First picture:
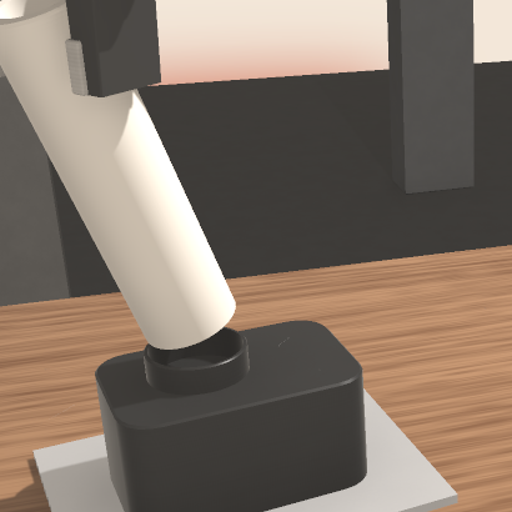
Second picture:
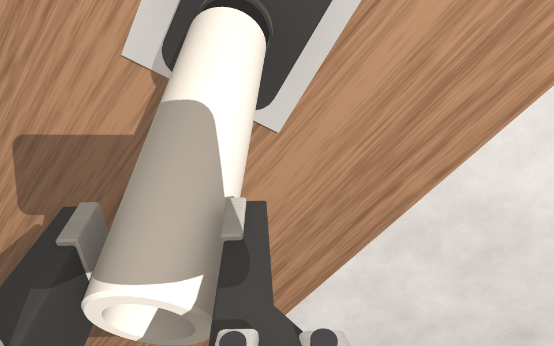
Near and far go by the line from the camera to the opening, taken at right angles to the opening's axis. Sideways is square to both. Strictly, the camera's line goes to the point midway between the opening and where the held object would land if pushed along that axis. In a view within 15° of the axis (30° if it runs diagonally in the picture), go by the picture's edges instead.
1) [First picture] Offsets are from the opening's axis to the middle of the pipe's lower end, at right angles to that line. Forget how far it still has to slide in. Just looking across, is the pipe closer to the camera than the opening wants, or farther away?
farther away

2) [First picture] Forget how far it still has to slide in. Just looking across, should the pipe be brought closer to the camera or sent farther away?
closer

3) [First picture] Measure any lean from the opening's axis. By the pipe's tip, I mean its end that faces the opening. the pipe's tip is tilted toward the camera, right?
no

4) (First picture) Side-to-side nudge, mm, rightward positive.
0.7 mm

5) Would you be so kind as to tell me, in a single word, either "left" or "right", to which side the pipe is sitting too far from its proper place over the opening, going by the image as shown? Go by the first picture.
left

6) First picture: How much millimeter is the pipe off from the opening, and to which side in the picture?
0.7 mm to the left

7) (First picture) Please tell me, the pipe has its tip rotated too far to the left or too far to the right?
Too far to the right.

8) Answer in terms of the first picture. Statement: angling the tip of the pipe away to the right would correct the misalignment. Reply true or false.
false
